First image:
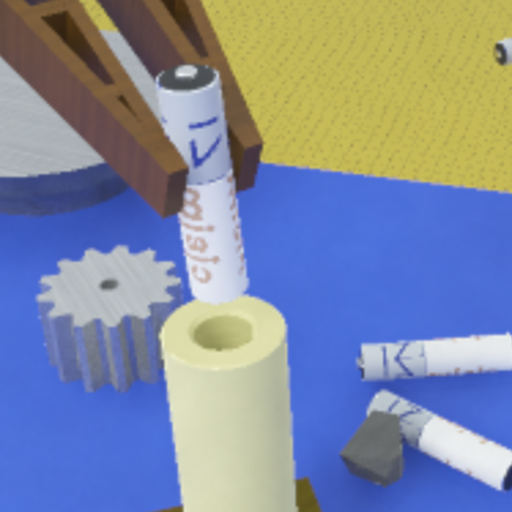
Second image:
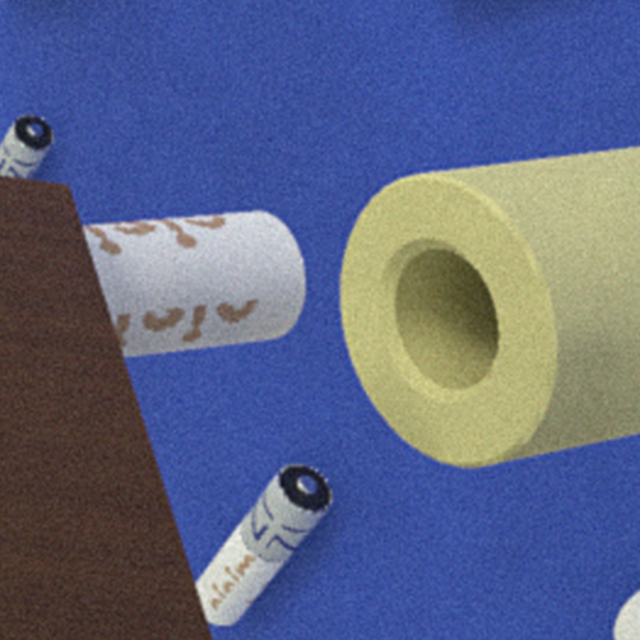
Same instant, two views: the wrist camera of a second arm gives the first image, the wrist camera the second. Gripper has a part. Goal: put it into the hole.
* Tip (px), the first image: [219, 287]
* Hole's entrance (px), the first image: [223, 329]
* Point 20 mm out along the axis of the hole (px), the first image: [215, 244]
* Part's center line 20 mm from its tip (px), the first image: [205, 198]
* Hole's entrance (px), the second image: [435, 320]
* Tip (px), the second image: [266, 275]
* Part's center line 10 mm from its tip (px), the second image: [163, 285]
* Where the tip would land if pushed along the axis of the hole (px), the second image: [406, 254]
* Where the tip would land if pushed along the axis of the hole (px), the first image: [225, 347]

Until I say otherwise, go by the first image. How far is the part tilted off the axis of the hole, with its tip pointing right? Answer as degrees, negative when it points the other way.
3

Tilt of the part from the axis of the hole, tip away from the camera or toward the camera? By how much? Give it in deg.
Away, 1 degree

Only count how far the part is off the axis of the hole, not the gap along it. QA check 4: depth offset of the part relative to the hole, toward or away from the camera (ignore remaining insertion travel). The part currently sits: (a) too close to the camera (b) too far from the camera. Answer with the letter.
a

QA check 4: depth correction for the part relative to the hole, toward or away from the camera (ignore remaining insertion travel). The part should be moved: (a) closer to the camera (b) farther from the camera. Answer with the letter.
b
